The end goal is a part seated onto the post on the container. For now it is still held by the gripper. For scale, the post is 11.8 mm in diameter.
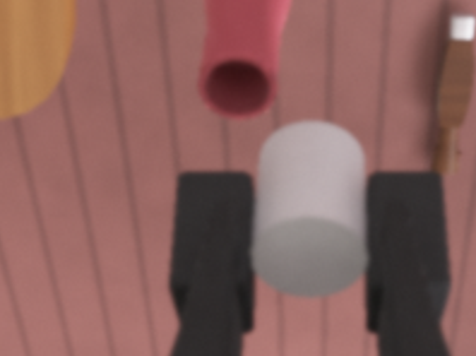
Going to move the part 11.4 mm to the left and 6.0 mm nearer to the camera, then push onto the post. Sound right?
No. Swing the part's tail end 3° nearer to the camera, pivoting on its leading end. Then make that move, and guide it straight on.
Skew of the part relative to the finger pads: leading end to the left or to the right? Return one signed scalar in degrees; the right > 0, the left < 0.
1
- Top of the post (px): (237, 88)
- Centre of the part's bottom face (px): (311, 161)
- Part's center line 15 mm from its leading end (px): (309, 234)
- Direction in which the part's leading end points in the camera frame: [0.02, -0.67, 0.74]
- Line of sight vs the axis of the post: 34°
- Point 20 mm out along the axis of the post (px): (228, 172)
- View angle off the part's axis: 40°
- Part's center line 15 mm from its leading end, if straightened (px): (312, 230)
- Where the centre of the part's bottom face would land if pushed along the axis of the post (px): (311, 124)
